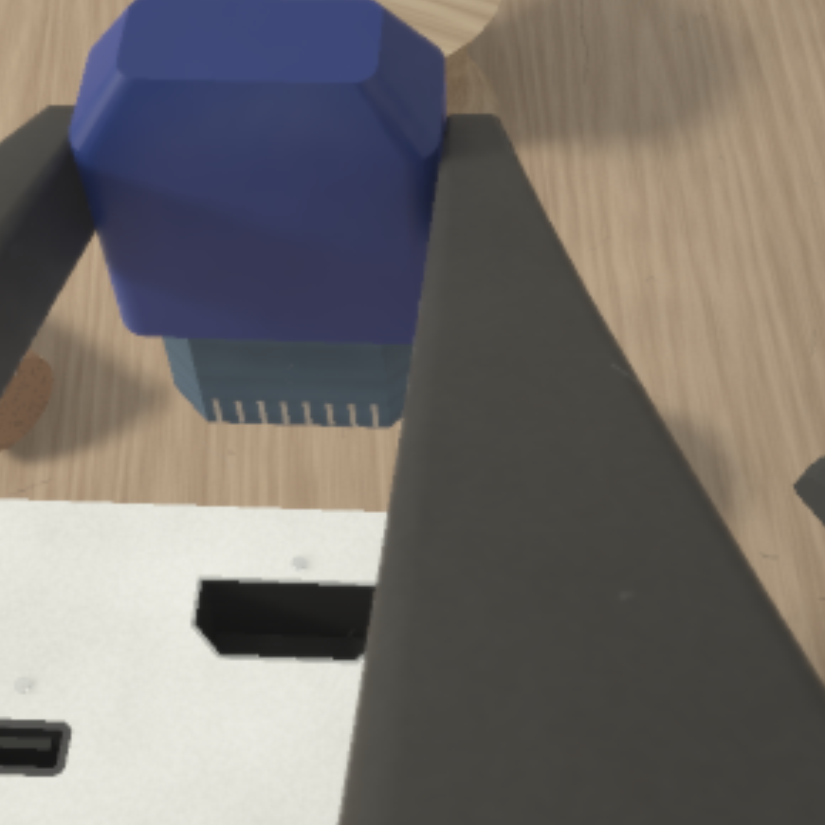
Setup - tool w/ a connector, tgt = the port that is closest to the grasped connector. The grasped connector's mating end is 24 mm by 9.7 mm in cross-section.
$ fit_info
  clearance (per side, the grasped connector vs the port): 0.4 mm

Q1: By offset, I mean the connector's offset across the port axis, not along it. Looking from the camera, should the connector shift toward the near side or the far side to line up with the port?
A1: Far side
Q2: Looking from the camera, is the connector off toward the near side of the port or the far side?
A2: Near side
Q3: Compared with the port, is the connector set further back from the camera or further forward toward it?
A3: Further forward
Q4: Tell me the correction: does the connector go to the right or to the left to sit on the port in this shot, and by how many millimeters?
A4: To the left, 6 millimeters
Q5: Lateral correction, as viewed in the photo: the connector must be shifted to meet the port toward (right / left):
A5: Left
